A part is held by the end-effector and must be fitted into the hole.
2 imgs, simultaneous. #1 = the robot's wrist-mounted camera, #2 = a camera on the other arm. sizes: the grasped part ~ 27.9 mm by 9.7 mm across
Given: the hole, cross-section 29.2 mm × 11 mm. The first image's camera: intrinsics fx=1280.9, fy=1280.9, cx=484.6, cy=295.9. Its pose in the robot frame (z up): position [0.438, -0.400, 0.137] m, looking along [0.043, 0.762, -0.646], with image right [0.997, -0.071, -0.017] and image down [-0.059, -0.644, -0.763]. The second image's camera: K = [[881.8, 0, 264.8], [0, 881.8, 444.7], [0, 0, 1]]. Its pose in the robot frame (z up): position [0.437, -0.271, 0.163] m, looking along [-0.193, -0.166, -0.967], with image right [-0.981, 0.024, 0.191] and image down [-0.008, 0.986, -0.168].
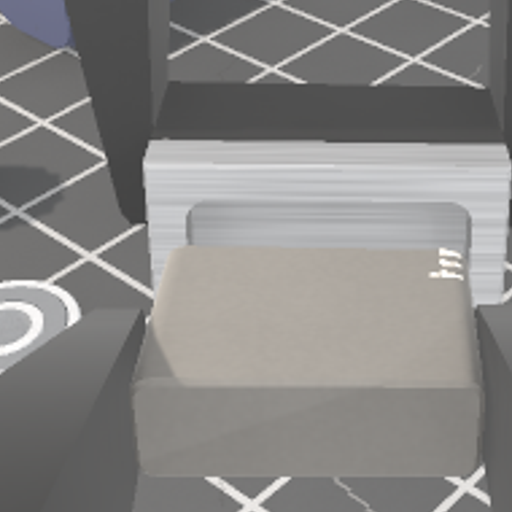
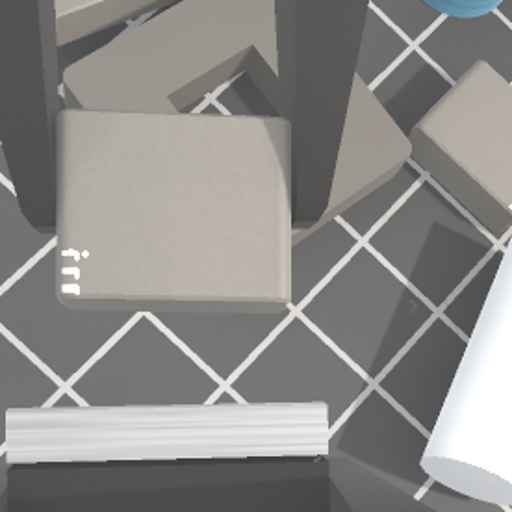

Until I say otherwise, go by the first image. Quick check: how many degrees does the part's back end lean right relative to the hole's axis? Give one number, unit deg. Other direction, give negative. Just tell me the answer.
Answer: -1

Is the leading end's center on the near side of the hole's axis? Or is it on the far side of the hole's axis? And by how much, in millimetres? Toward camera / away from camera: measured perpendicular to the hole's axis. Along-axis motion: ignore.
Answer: 2 mm to the near side

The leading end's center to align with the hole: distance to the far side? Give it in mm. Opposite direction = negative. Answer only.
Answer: 2

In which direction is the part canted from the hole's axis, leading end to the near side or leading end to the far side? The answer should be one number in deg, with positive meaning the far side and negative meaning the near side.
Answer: -1

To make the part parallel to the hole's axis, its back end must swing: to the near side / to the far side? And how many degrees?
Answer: 1 degree to the near side
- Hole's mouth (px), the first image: x=330, y=249
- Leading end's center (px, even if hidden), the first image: x=319, y=290
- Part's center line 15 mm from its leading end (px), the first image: x=312, y=381
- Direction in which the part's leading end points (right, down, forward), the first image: [-0.07, -0.51, 0.86]
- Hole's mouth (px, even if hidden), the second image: x=169, y=407
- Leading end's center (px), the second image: x=175, y=306
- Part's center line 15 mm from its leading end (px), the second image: x=175, y=184
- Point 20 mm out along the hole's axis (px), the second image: x=165, y=247
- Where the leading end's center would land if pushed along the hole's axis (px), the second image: x=177, y=406
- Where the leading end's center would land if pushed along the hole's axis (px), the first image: x=320, y=231
